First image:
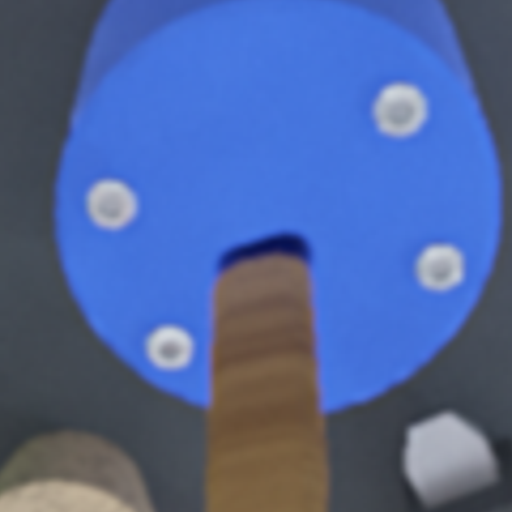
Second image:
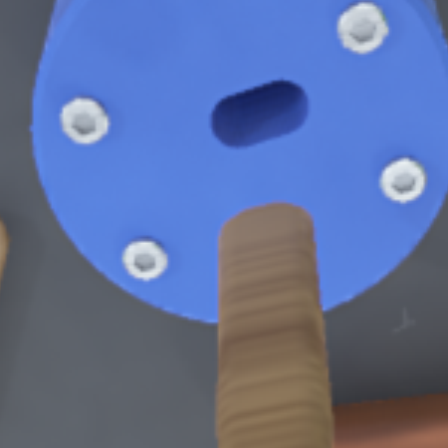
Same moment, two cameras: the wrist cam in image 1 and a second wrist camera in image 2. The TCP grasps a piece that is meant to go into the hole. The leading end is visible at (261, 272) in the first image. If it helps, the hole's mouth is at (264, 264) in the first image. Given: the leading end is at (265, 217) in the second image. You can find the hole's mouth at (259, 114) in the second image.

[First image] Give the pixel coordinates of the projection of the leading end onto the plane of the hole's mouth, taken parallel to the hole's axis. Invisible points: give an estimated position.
(260, 217)
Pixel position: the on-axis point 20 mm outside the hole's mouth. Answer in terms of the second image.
(262, 182)
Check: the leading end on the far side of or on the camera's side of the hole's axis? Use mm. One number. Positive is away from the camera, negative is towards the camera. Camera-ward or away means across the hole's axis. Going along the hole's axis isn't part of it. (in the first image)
-7.1
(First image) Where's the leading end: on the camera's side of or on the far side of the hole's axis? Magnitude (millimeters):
7.1 mm to the camera's side
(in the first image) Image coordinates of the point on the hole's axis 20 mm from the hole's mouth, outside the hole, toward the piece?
(266, 335)
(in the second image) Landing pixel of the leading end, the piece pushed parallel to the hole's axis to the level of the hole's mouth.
(263, 161)
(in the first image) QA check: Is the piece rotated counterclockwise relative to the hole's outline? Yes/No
No
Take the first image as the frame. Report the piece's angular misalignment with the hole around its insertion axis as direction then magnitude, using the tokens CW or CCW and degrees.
CW 5
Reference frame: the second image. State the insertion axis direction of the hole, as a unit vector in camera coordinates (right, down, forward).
[-0.01, -0.69, 0.72]
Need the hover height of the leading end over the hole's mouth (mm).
16.3
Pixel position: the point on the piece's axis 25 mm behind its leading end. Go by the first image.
(264, 372)
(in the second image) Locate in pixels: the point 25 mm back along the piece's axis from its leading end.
(270, 318)
